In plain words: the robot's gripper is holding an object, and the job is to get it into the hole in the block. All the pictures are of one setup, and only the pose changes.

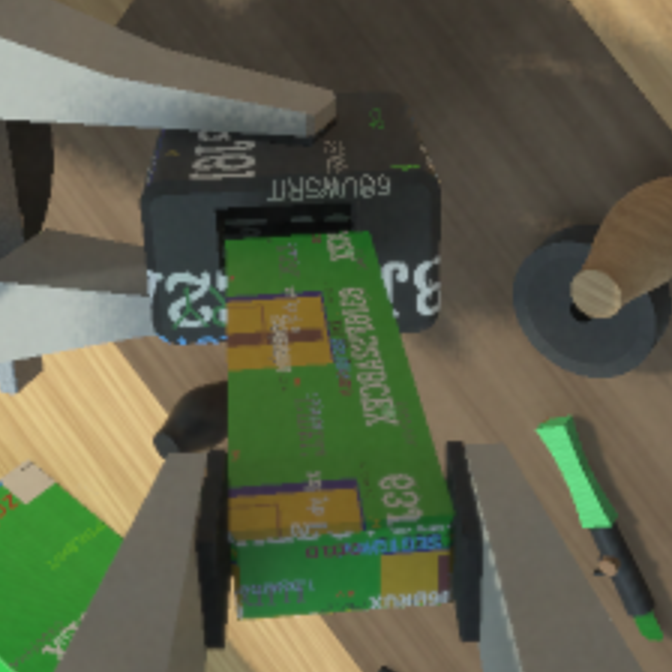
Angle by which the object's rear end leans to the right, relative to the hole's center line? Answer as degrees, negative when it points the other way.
2
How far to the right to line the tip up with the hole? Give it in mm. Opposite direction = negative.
-1.7
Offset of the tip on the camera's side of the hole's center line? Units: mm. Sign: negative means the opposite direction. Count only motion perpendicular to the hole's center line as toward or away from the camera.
-2.4
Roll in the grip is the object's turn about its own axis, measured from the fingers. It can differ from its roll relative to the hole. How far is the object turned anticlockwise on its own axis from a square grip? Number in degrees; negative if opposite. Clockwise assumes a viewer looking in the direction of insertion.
0
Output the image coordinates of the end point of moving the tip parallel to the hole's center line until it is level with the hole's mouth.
(297, 250)

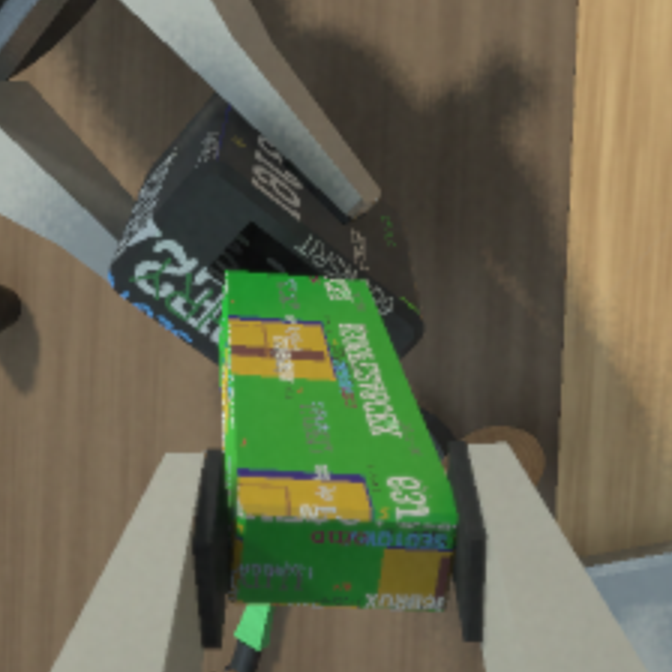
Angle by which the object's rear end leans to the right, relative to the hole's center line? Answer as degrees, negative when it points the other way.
5
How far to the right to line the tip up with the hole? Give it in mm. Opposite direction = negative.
-2.2
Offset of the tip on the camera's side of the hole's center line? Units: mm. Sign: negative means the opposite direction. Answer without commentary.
-0.2
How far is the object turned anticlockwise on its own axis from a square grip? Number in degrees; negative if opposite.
-9
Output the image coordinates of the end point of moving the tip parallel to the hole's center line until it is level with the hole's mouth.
(292, 288)

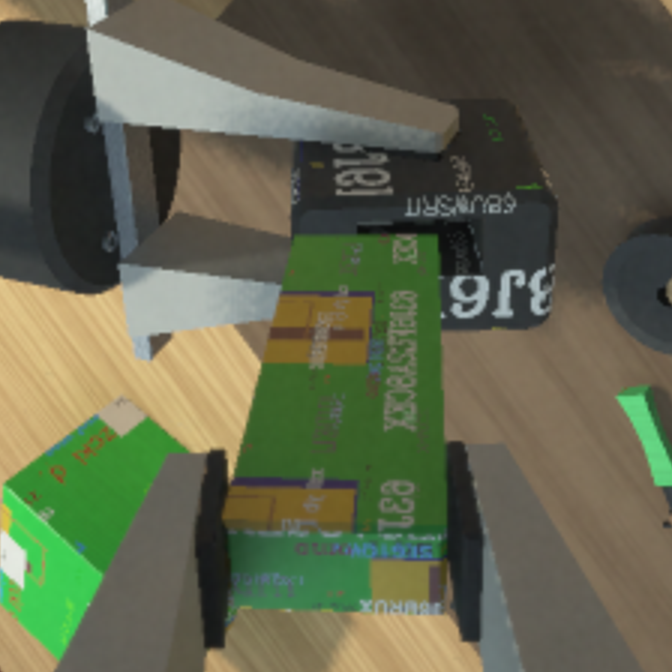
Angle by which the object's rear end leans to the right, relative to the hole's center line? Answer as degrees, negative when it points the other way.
-4
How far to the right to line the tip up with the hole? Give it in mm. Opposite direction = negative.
11.3
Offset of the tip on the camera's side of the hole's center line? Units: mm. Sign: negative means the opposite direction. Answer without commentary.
14.9
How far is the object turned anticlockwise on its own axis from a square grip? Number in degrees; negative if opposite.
0
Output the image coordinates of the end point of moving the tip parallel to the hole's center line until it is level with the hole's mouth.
(360, 195)

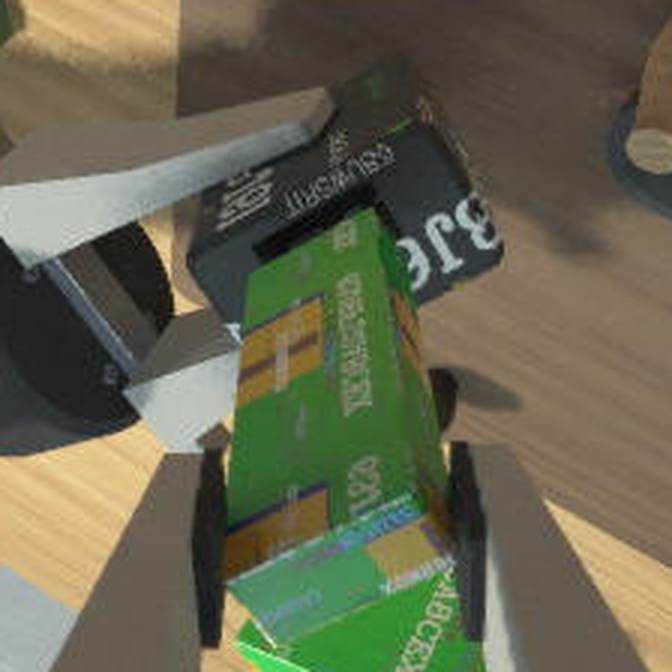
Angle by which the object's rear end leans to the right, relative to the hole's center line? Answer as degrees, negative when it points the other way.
0
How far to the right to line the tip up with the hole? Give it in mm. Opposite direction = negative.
0.1
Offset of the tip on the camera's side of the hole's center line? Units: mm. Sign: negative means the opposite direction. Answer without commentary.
0.1
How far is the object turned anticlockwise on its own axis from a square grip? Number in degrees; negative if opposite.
29
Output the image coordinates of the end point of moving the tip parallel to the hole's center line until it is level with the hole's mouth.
(327, 241)

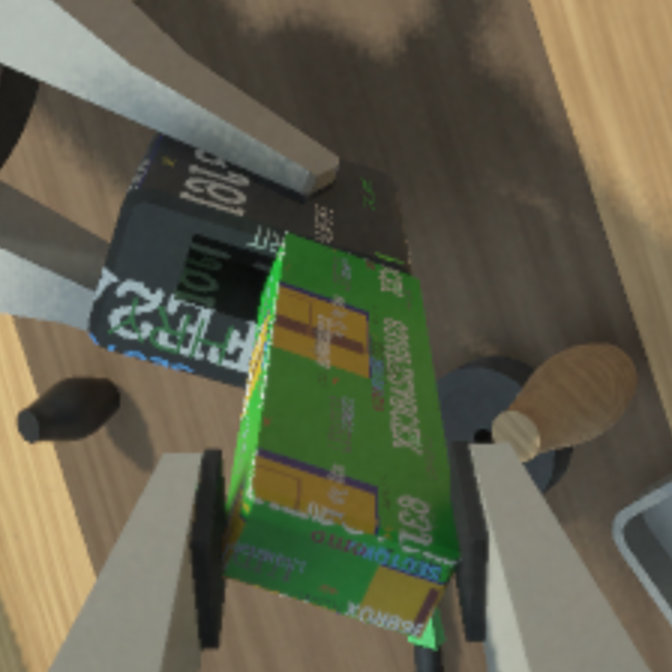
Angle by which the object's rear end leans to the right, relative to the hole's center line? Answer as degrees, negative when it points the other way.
-1
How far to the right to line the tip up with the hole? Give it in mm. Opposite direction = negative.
-16.5
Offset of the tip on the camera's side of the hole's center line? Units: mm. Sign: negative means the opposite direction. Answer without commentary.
1.8
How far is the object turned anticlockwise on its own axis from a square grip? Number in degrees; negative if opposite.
-22
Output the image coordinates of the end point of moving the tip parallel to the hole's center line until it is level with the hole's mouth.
(340, 283)
